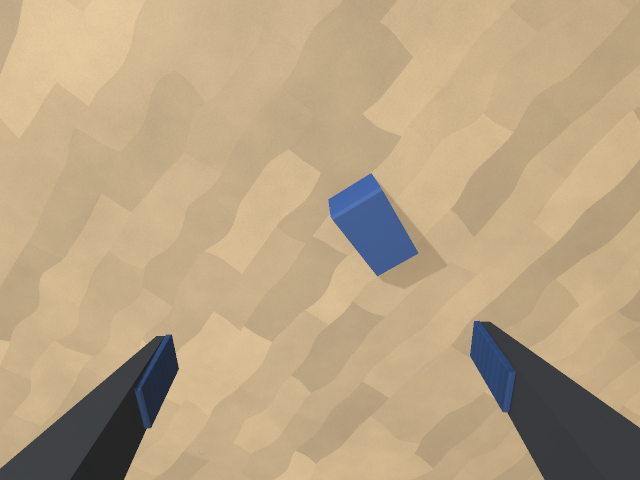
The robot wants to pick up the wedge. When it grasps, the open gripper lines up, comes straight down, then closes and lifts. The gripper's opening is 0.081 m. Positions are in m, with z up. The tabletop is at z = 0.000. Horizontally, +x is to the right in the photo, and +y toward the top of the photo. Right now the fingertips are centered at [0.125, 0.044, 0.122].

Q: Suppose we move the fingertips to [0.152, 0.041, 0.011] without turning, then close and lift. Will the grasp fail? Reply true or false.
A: false
